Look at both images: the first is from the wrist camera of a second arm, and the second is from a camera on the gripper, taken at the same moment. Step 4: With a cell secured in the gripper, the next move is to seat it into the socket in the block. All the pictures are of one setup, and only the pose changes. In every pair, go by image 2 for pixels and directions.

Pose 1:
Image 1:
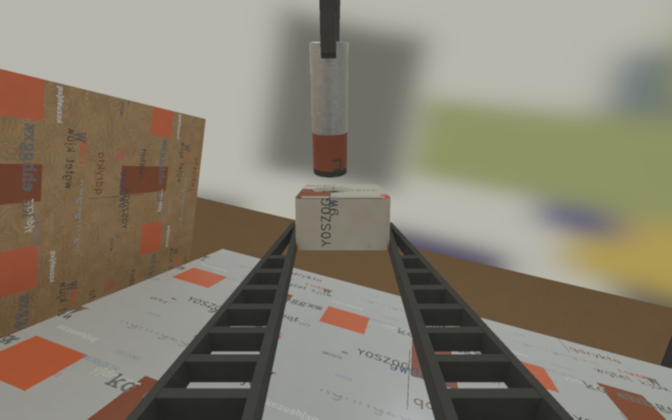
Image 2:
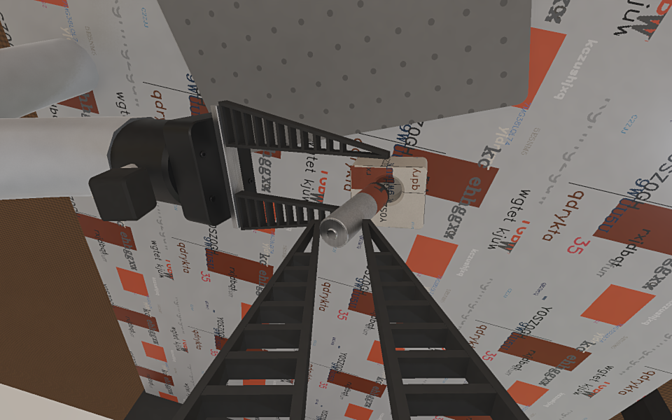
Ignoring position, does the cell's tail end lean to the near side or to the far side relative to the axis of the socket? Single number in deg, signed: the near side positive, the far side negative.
-4

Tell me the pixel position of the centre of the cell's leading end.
(377, 194)

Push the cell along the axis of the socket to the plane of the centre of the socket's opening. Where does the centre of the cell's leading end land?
(379, 189)

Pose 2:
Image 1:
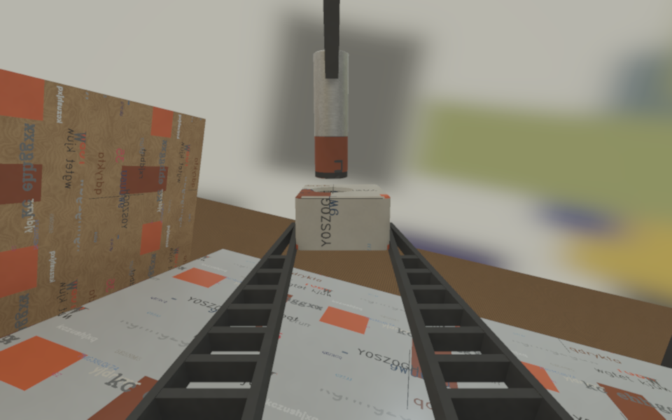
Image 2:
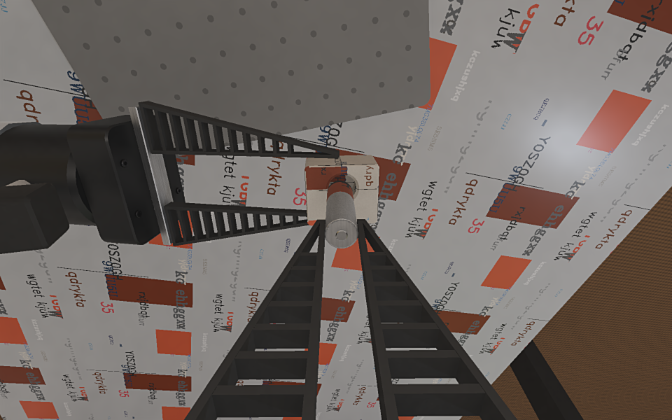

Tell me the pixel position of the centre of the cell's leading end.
(339, 192)

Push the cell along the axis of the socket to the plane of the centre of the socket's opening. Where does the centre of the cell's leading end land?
(339, 188)
